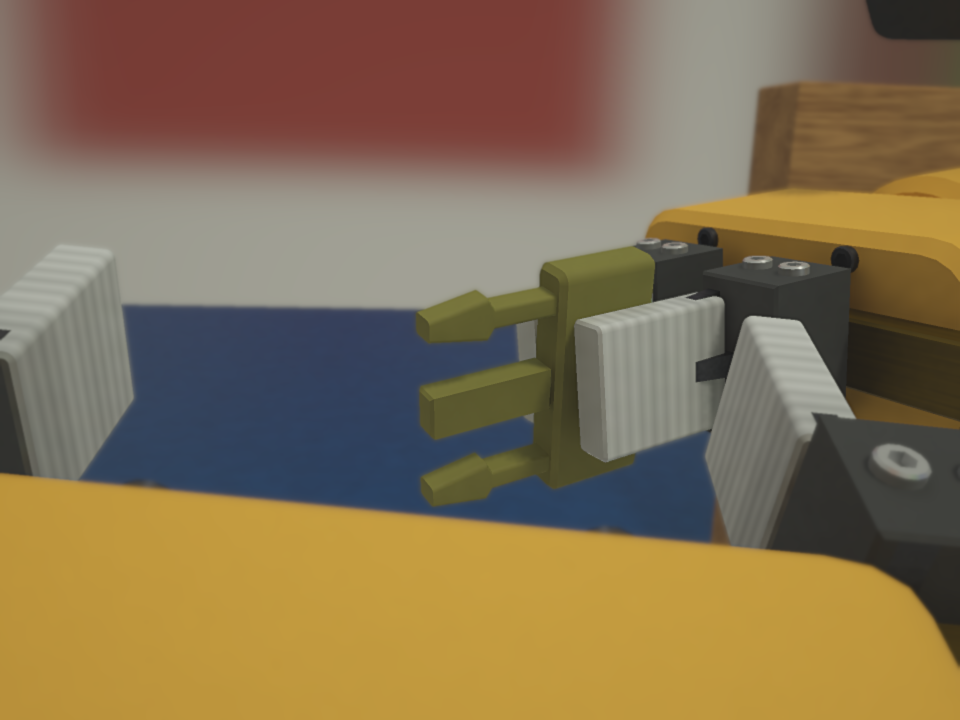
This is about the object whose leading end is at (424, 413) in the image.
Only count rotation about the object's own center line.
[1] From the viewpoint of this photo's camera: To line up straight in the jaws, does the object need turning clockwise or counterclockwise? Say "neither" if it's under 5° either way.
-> Counterclockwise
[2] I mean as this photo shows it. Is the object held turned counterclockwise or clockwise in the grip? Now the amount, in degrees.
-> 11° clockwise
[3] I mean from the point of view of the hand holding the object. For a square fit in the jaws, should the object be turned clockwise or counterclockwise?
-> Clockwise
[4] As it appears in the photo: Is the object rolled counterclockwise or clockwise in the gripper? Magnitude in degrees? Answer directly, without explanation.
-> 11° clockwise
